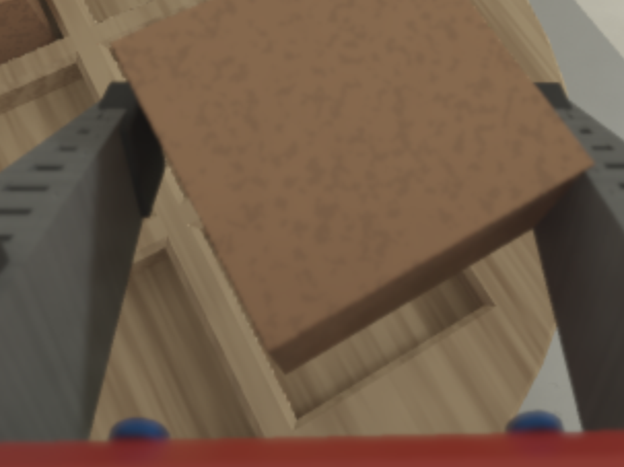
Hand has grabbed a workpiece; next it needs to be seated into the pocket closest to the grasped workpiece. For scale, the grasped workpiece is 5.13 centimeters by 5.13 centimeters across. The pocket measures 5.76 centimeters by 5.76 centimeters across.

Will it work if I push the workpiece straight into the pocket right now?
Yes. It's lined up and straight, so slide it straight in.
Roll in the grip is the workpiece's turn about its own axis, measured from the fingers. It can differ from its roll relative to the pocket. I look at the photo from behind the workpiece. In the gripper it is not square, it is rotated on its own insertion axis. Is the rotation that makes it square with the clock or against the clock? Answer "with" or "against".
with
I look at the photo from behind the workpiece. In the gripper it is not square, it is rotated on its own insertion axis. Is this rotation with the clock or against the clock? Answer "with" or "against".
against
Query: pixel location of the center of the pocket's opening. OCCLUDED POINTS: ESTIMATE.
(339, 264)
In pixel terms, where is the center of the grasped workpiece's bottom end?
(344, 176)
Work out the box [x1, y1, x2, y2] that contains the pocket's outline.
[198, 135, 485, 419]
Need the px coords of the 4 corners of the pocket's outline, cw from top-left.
(198, 227), (376, 135), (485, 303), (296, 419)
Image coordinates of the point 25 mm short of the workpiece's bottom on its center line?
(345, 114)
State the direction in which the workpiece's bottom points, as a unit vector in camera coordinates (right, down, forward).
[-0.03, 0.40, 0.92]
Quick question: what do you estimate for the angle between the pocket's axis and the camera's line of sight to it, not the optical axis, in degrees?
14°
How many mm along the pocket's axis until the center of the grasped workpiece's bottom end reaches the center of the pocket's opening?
Can't tell exactly when looking along the axis: probably 51 to 71 mm. A look from the side would help.
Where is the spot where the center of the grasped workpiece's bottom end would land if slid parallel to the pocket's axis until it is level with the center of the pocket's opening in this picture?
(342, 263)
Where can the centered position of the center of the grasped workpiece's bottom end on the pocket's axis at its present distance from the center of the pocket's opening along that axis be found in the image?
(340, 178)
